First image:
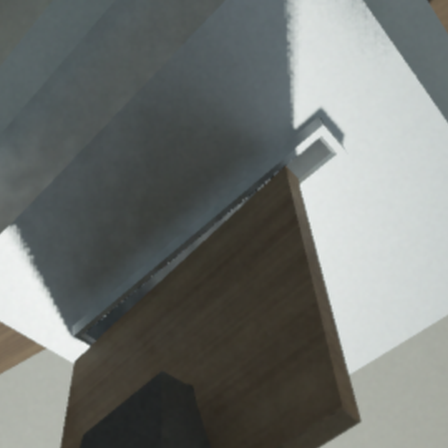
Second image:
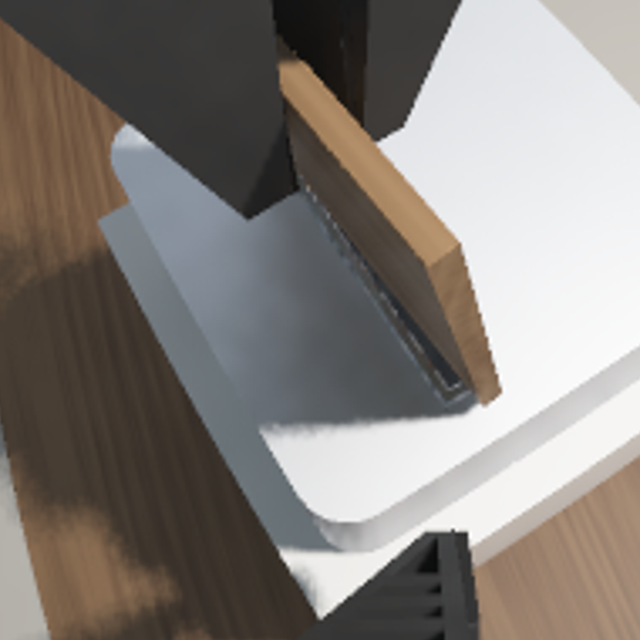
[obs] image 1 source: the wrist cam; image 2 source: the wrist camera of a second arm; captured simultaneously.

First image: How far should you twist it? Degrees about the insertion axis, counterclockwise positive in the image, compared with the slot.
-3
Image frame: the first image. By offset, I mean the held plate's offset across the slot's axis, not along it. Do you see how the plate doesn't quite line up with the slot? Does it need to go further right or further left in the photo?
It needs to go further right.
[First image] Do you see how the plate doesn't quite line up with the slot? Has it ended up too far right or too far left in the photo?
It's ended up too far left.
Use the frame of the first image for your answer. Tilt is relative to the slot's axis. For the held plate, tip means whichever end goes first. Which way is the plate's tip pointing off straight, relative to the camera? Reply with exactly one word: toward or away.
away
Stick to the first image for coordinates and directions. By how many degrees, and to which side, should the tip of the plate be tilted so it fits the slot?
6° to the left
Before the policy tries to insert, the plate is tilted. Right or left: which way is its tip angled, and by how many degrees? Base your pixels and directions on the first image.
Right, 6 degrees
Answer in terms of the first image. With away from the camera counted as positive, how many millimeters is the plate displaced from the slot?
3.3 mm
